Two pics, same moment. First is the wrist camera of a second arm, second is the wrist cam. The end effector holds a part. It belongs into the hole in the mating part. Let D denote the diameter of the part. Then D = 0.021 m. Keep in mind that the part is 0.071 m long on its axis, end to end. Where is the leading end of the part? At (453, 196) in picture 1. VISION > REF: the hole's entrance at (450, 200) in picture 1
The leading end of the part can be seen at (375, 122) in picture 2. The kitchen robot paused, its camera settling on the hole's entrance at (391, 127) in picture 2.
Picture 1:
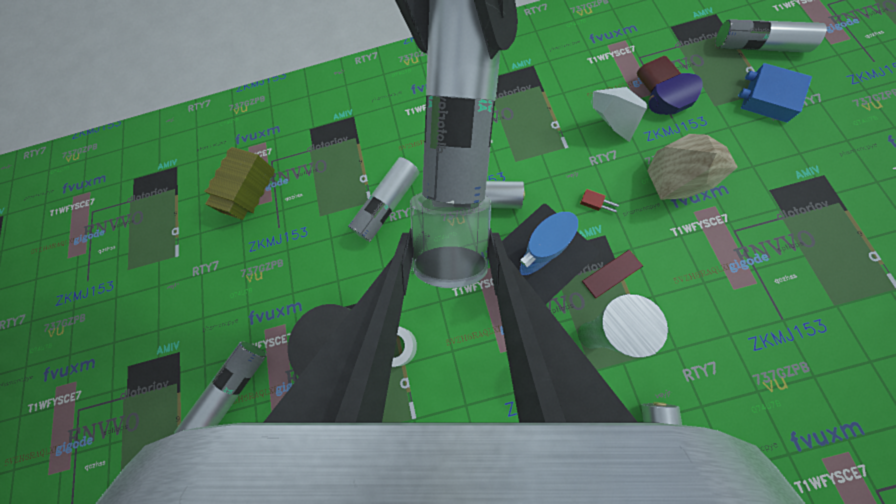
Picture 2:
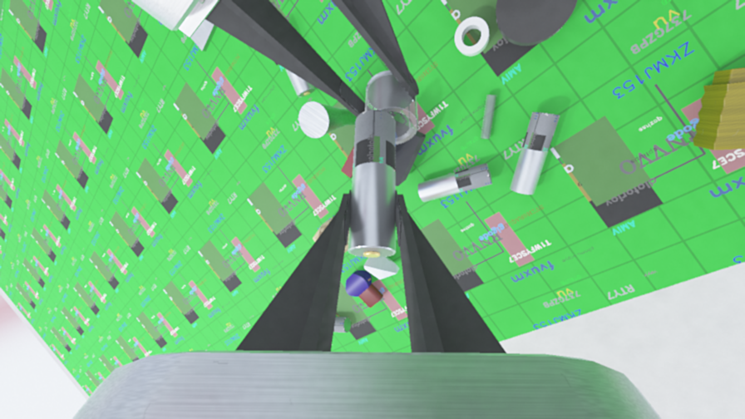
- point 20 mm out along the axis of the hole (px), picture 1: (450, 145)
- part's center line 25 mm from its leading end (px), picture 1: (459, 116)
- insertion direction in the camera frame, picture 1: [0.00, 0.89, 0.45]
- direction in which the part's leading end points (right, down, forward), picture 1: [-0.07, 0.92, 0.38]
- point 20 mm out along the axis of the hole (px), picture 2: (391, 156)
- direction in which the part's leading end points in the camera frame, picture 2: [0.02, -0.93, 0.37]
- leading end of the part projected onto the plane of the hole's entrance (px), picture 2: (375, 114)
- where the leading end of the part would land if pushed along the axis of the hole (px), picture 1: (453, 212)
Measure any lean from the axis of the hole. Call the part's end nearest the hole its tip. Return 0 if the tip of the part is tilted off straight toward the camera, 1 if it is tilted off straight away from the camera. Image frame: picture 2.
0
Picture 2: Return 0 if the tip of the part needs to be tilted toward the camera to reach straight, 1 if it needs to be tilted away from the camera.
1
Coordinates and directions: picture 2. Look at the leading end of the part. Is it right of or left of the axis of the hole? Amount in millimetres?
9 mm left
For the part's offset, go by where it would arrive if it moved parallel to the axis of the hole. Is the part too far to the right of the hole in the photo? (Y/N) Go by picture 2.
N
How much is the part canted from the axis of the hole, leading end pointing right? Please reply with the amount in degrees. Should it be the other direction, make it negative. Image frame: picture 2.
1
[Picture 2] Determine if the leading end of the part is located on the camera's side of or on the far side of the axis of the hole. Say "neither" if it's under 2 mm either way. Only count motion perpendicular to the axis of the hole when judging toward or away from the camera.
camera's side
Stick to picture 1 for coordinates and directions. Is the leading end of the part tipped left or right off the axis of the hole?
left
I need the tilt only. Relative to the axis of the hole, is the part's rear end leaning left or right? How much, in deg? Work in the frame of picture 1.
4 degrees right
